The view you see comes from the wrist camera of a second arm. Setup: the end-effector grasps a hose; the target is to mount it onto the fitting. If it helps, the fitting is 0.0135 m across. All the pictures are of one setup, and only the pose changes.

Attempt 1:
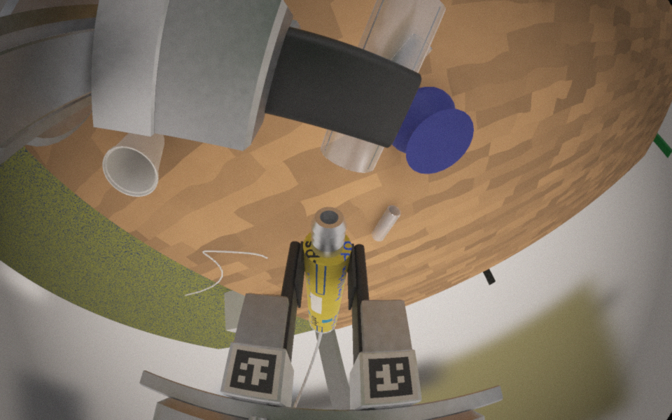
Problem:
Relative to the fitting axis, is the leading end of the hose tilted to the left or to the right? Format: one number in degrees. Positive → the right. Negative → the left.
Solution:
-15.2

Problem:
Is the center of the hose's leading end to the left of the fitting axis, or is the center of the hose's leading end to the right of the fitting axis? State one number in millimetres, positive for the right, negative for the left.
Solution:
+4

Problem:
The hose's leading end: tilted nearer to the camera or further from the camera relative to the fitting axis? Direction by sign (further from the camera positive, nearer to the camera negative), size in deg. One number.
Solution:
-9.8

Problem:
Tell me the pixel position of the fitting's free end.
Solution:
[329, 217]

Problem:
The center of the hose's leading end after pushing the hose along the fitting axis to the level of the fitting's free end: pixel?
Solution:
[340, 218]

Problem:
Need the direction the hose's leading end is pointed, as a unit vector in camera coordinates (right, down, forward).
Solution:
[-0.32, 0.76, 0.56]

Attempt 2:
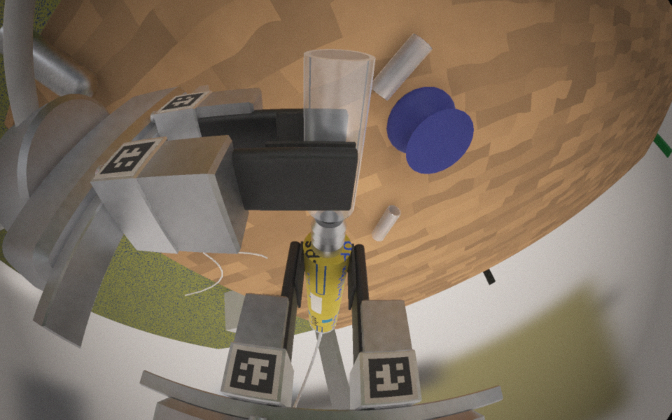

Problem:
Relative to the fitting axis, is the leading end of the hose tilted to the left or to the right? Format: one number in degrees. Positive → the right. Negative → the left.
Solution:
0.0

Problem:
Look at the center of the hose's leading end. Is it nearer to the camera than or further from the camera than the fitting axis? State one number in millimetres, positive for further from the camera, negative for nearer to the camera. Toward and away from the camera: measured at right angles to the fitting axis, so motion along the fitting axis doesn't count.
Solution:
0

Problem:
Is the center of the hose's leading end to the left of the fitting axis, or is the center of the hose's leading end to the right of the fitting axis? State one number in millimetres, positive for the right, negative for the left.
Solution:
0

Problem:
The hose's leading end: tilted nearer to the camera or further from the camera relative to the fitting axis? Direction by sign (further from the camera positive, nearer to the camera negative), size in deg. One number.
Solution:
0.0

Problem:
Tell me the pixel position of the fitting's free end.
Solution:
[329, 217]

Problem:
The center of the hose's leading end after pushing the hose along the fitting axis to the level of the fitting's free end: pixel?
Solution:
[329, 217]

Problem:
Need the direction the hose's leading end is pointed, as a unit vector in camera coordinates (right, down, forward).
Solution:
[-0.05, 0.70, 0.71]

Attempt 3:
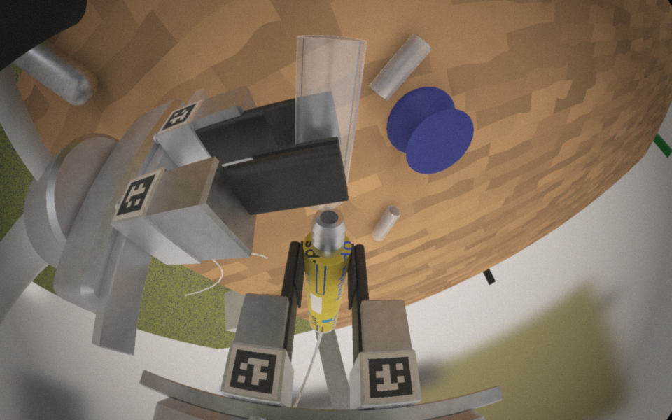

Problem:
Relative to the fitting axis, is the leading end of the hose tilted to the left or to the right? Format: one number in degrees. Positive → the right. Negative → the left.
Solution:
-1.4

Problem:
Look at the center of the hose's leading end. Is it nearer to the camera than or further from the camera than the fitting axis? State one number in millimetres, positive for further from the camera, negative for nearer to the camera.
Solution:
+1

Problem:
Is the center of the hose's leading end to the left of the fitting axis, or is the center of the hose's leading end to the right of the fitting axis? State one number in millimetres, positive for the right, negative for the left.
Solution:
-3

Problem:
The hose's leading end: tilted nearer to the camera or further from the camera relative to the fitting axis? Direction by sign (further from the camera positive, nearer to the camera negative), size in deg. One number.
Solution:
-2.5

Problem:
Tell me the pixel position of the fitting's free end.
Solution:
[329, 217]

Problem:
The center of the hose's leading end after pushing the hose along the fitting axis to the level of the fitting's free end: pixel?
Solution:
[320, 214]

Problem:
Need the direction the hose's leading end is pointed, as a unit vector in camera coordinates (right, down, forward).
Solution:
[-0.08, 0.73, 0.68]

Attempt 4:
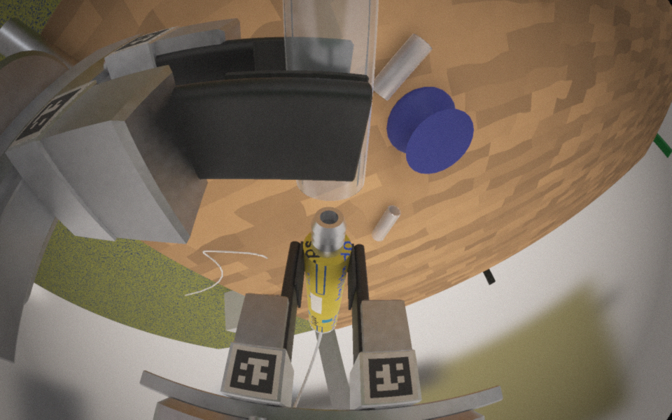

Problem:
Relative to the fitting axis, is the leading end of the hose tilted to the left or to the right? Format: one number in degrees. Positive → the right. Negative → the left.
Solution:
+2.7

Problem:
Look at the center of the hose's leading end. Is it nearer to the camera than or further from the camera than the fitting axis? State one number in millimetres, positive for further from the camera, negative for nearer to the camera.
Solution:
-13

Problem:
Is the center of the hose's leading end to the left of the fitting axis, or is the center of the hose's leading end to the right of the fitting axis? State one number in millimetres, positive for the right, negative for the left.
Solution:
0

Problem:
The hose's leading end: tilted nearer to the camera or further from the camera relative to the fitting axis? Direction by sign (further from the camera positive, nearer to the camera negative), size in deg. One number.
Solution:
-1.7

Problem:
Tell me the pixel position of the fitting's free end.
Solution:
[329, 217]

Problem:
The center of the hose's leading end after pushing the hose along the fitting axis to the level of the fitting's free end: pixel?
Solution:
[326, 246]

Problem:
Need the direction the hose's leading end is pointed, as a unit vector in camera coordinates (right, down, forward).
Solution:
[-0.01, 0.72, 0.69]

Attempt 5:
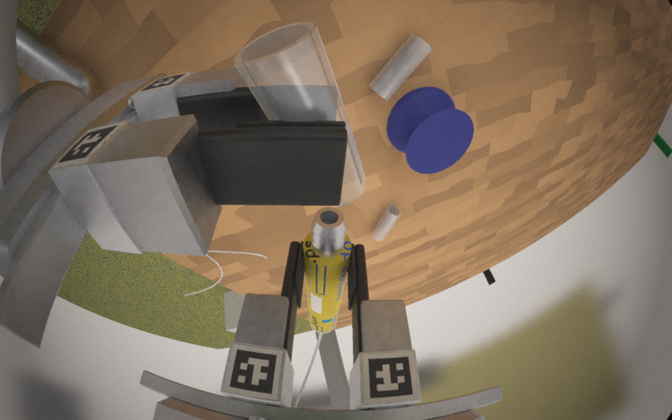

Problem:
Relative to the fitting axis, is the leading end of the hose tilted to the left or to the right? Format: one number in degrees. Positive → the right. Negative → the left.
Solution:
+17.7

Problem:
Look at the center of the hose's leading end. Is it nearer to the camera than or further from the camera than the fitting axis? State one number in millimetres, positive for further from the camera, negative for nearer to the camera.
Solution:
0

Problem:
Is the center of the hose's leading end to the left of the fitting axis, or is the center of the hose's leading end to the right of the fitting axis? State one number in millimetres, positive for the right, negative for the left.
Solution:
+3

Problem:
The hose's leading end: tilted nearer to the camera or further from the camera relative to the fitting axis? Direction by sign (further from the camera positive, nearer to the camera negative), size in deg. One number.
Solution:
+16.7

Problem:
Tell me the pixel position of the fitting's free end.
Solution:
[329, 217]

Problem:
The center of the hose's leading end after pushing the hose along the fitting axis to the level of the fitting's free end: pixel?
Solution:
[337, 217]

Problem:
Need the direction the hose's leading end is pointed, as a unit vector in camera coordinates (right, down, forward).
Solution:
[0.27, 0.47, 0.84]

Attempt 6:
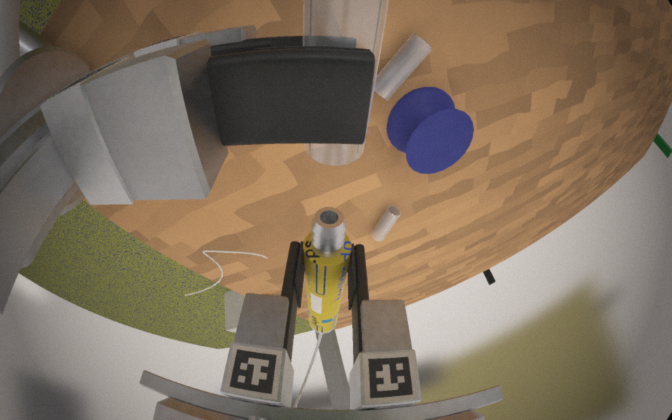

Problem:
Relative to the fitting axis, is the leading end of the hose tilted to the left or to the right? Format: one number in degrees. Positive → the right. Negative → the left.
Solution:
-0.6

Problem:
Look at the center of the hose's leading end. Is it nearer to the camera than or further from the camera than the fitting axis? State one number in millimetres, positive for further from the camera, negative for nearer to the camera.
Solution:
0

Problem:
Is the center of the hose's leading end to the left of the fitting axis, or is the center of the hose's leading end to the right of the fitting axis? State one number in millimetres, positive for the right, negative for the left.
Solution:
0

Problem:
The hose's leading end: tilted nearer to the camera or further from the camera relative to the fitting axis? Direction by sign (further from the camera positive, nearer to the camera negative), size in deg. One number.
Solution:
+8.1

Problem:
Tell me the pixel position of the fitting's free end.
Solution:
[329, 217]

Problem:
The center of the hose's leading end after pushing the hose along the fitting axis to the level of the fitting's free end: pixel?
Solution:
[329, 217]

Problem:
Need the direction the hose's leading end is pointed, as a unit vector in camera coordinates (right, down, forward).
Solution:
[-0.06, 0.59, 0.80]

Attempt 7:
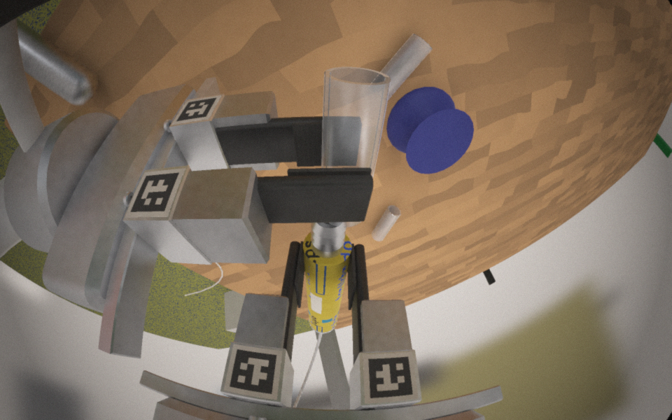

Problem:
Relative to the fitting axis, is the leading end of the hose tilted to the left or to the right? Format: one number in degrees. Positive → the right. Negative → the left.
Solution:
+0.1

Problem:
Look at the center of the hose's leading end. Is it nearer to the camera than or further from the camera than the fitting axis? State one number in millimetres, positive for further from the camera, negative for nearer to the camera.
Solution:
+3

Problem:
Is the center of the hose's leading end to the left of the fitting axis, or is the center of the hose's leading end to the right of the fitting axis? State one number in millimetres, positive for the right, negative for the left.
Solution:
+5

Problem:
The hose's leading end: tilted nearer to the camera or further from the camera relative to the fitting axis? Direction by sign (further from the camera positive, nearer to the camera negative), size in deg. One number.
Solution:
+1.2

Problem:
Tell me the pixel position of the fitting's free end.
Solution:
[329, 217]

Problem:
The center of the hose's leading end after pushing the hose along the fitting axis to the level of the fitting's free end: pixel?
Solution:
[342, 212]

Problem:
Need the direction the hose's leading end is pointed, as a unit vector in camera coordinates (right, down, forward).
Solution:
[-0.05, 0.69, 0.73]

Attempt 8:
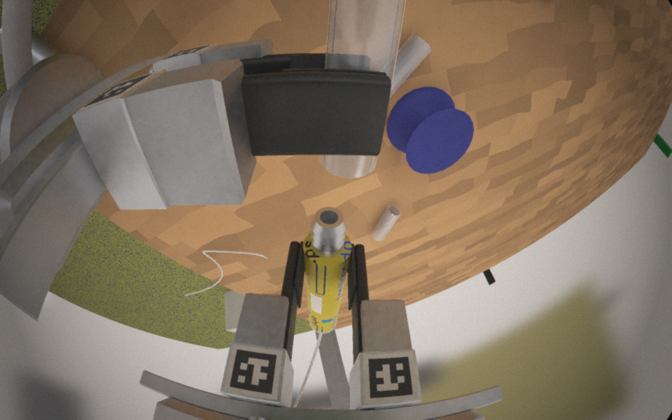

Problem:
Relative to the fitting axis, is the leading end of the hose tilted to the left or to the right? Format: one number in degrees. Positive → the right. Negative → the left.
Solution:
-1.3

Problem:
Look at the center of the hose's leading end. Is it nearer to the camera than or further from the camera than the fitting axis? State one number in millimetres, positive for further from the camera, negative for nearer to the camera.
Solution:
+1

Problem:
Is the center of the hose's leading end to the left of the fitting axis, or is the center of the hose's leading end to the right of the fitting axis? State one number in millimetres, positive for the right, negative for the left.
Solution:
+4

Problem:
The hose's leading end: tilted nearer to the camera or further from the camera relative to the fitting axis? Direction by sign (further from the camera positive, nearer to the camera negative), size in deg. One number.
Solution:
-1.0

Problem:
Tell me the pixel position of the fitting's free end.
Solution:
[329, 217]

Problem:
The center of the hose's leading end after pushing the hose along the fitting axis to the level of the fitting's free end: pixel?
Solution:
[341, 216]

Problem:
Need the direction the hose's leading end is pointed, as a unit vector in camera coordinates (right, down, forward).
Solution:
[-0.08, 0.71, 0.70]
